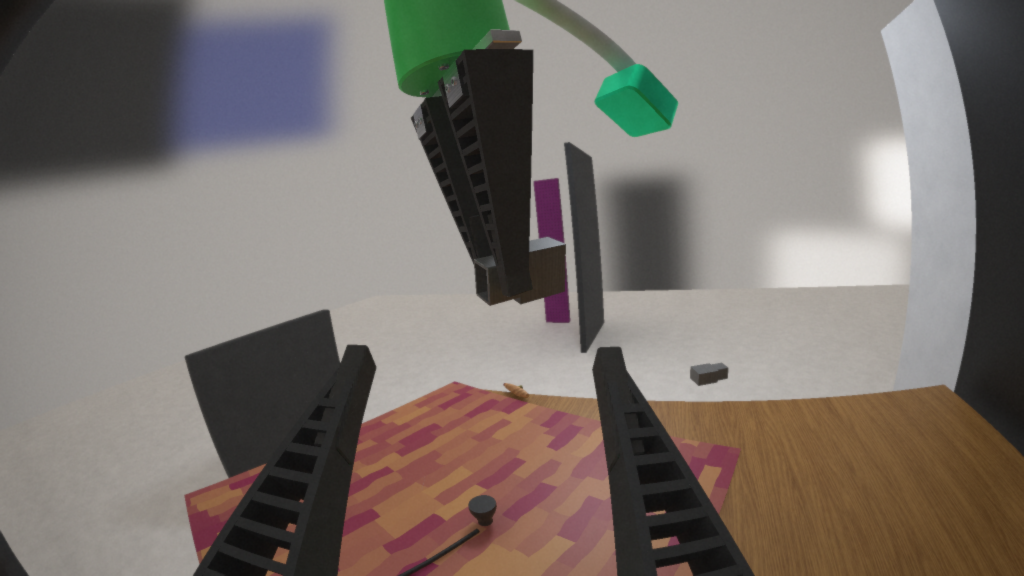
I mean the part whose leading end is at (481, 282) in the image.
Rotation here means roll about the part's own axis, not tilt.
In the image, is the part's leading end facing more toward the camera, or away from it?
Toward

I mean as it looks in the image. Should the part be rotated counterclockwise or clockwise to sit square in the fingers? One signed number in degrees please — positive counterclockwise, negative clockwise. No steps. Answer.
14

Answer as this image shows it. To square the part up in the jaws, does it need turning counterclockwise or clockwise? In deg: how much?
Counterclockwise, 14°
